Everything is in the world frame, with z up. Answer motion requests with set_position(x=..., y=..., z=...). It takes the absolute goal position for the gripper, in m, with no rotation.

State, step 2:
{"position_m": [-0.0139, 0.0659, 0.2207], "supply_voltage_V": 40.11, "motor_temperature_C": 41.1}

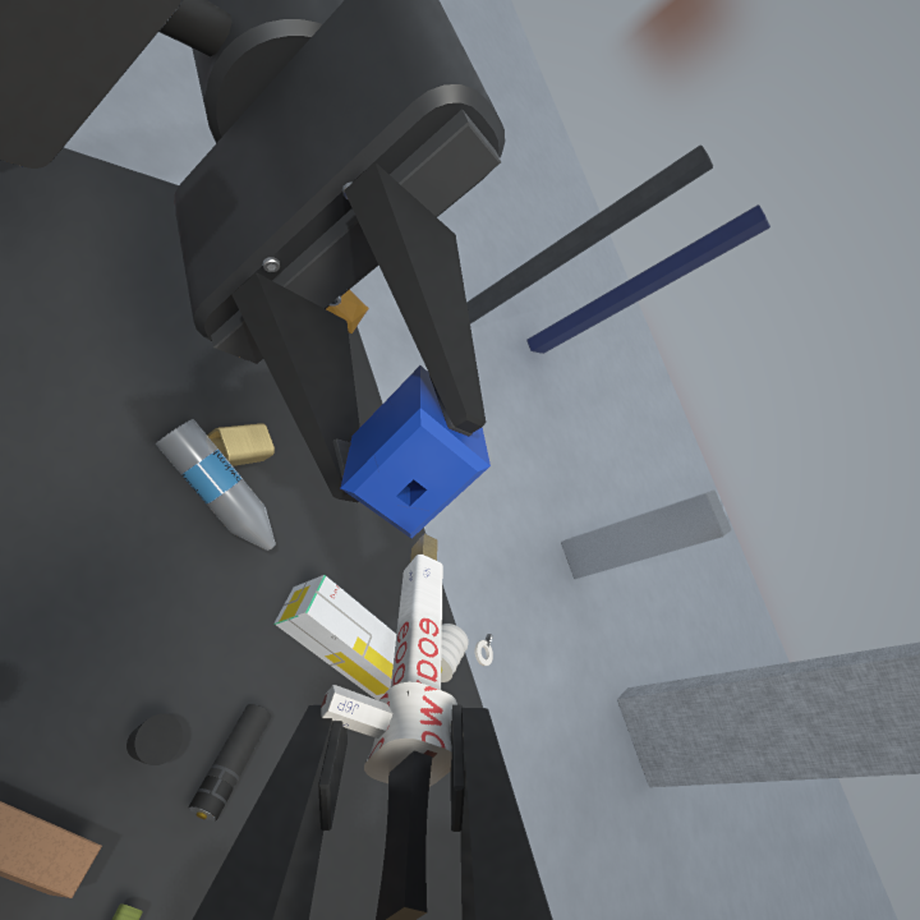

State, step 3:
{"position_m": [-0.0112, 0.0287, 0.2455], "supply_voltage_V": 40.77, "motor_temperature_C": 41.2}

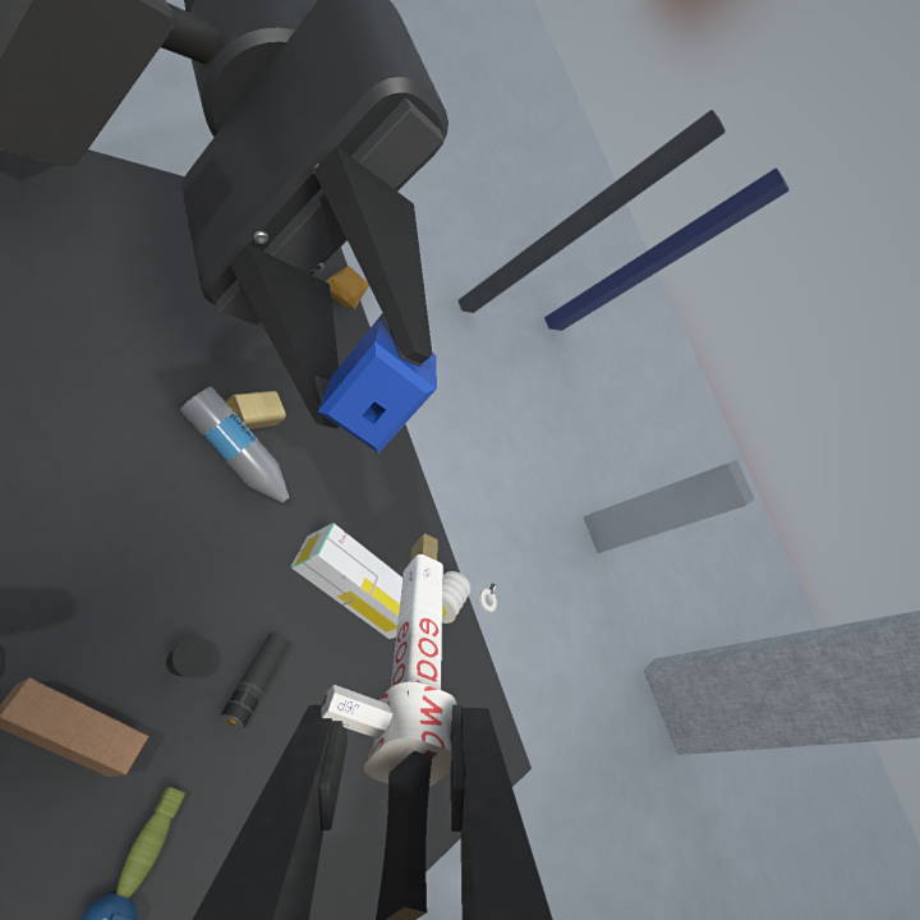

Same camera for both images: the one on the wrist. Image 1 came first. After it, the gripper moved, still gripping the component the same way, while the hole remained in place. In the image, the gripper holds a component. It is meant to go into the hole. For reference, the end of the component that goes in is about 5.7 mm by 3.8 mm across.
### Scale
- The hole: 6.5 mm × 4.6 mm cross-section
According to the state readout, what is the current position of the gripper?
[-0.0112, 0.0287, 0.2455]

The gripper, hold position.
set_position(x=-0.0112, y=0.0287, z=0.2455)

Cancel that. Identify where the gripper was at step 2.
[-0.0139, 0.0659, 0.2207]
